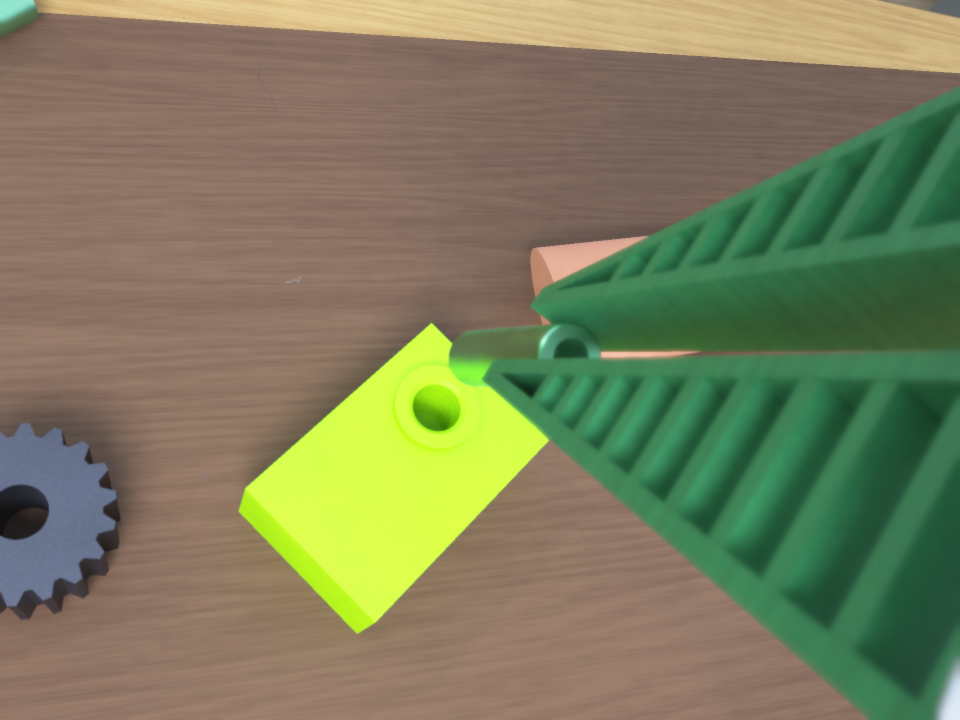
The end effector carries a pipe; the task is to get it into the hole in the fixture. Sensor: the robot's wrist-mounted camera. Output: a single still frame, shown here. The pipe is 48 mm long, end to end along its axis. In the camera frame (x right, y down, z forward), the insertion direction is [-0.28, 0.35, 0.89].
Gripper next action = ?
Swing the pipe's top 5 degrees to the left and 20 degrees toward the top of the picture, pivoting on its tip. Then guide it straight in.
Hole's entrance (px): (437, 406)
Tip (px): (474, 358)
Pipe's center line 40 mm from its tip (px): (551, 357)
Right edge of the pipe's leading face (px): (500, 361)
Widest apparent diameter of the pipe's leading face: 56 px
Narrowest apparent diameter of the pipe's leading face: 52 px
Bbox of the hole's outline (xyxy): [413, 382, 461, 430]
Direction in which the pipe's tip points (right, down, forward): [-0.35, 0.00, 0.94]
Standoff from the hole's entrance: 33 mm
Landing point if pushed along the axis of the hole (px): (437, 405)
